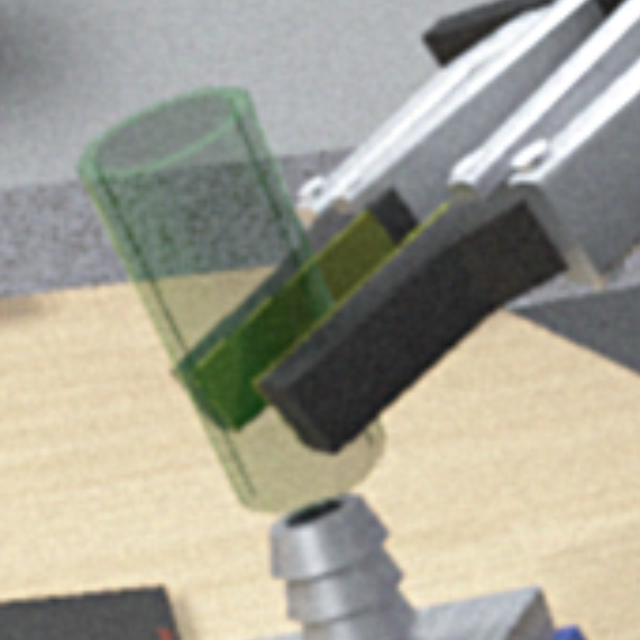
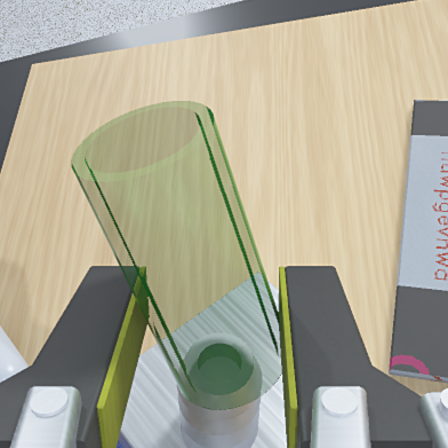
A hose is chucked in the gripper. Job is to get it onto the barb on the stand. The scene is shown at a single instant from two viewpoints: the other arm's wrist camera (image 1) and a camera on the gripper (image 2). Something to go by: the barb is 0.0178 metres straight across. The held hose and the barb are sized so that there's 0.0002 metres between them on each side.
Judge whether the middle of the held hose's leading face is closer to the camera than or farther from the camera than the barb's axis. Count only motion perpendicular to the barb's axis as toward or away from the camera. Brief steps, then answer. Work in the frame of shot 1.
Shot 1: leading end at (311,464), barb at (315,513)
Shot 2: leading end at (231,359), barb at (219,362)
Let g be the gap along the axis, d the offset away from shot 1's camera, and s the offset to the right in shot 1
s ≈ 1.8 mm
In shot 1 it looks 6.4 mm out along the axis: 0.97 g + 0.23 d = 6.4
In shot 2 it looks 2.4 mm across the axis (right is positive): 0.93 d - 0.36 s = 2.4
Solving: g = 5.8 mm, d = 3.3 mm
Answer: Farther

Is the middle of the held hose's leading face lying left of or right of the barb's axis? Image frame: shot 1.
Right

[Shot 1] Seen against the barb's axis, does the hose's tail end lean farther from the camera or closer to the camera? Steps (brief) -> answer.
If it were straight, the hose would be seen about 78° from end-on
It's seen about 60° from end-on
Its tail end leans 78 - 60 = 18° closer to the camera, so its leading end points farther from the camera
Answer: Closer

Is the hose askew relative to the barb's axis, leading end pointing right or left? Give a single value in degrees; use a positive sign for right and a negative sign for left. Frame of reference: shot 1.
3
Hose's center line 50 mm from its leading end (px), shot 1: (162,132)
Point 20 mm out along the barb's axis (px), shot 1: (264,375)
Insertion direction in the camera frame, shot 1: [0.33, 0.89, 0.31]
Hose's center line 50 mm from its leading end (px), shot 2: (142,137)
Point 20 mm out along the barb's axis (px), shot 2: (219,302)
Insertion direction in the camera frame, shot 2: [-0.03, 0.75, 0.65]
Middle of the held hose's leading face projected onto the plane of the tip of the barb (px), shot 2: (231,375)
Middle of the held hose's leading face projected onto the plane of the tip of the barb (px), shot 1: (325,503)

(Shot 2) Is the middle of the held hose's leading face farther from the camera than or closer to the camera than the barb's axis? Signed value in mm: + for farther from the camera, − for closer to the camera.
-2.8
